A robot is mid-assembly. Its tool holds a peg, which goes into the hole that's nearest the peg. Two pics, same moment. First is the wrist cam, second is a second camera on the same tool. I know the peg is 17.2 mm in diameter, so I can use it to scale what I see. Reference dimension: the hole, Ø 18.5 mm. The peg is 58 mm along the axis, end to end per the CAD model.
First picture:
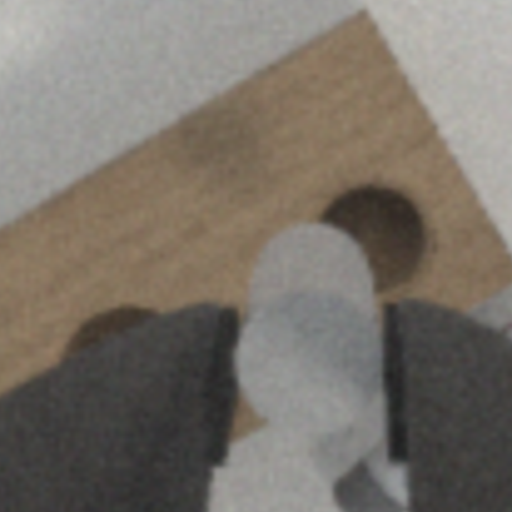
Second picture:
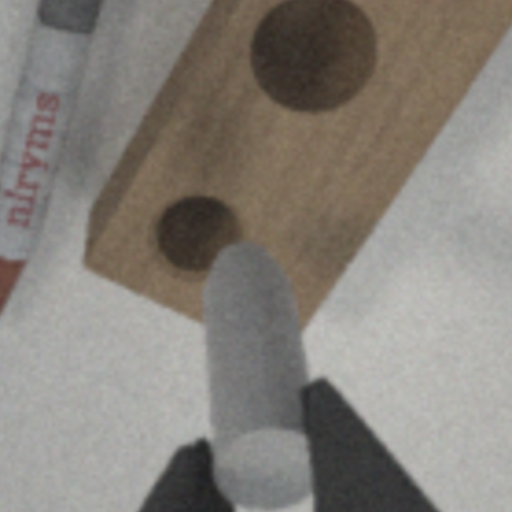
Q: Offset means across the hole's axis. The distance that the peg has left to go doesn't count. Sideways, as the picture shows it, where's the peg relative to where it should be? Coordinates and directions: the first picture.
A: Too far left
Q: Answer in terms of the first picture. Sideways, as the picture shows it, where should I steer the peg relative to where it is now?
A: Further right
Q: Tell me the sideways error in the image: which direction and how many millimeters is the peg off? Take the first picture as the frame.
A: Left, 9.3 mm
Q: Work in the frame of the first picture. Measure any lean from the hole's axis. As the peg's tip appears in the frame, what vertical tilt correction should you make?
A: Tip tilted up
